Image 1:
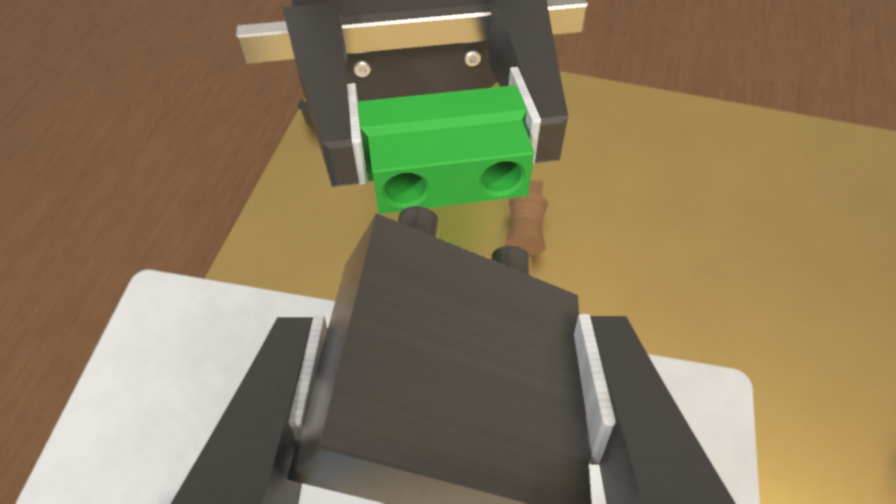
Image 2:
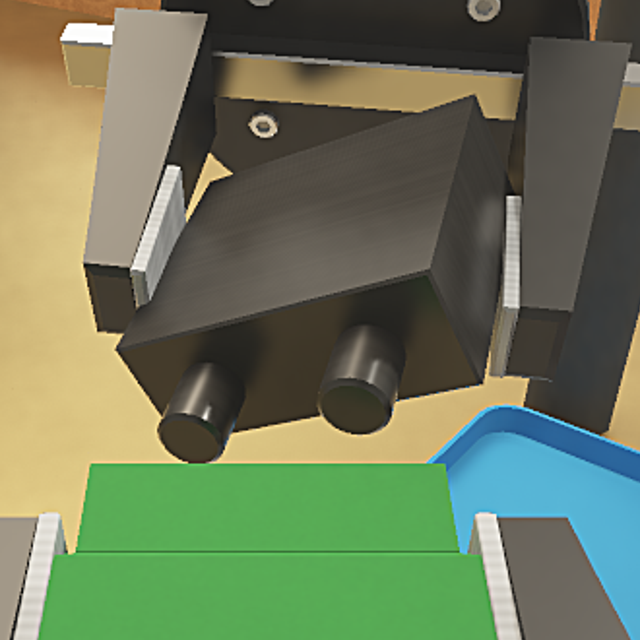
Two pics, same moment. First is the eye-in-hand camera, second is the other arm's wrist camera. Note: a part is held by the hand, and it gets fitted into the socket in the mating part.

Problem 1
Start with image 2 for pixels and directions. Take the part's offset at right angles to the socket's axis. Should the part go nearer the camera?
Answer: Yes
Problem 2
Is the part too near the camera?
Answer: No
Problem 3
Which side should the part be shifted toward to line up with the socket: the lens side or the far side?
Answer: the lens side
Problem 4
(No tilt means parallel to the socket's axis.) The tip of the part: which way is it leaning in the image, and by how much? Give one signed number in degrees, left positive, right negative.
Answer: 15°
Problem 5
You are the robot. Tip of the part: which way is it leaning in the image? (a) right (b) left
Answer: b
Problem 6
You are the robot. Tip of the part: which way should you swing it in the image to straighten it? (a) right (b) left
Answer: a
